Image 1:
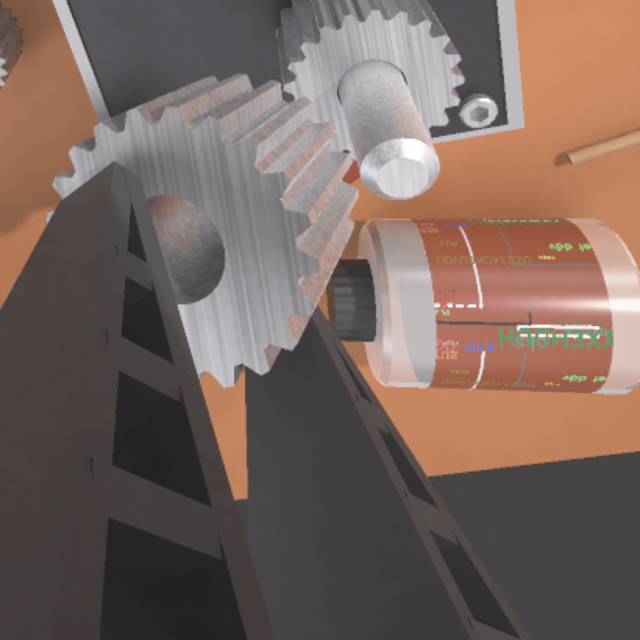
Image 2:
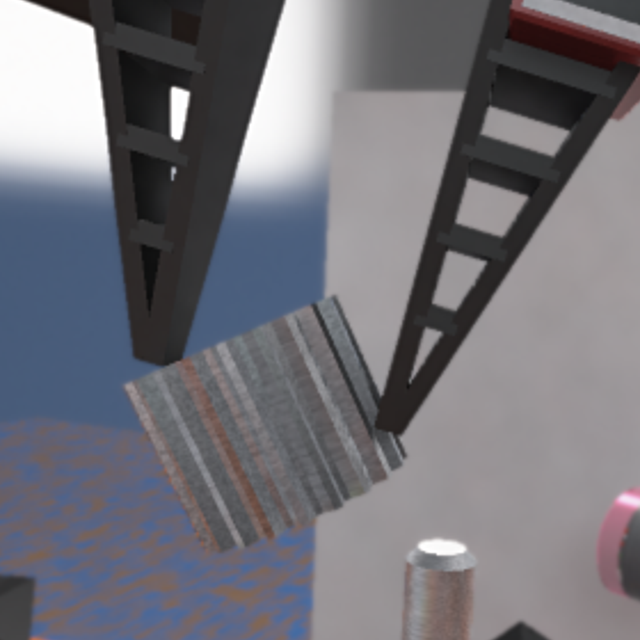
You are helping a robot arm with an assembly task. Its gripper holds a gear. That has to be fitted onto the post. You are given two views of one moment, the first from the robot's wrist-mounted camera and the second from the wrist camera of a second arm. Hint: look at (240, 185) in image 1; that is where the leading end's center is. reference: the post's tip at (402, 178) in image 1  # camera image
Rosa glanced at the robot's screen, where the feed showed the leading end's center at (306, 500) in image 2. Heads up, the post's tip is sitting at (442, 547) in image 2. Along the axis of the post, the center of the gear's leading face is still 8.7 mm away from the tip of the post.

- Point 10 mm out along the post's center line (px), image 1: (420, 229)

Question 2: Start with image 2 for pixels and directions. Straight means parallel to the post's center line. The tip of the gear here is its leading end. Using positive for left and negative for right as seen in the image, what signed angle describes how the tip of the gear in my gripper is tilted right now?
-27°

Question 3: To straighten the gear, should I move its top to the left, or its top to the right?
Top to the right

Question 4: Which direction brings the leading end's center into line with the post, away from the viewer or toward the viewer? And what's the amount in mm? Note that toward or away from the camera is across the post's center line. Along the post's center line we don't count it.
Away, 11.6 mm

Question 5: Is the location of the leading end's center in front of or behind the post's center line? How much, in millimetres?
In front, 11.6 mm
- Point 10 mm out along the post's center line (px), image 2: (447, 477)
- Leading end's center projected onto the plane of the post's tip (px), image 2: (304, 567)
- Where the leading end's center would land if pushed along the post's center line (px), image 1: (239, 144)

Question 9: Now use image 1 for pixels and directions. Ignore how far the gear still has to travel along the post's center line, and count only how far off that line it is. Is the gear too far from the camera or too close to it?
Too close to the camera, by 8.9 mm.

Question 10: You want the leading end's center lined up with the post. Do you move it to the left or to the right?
Right
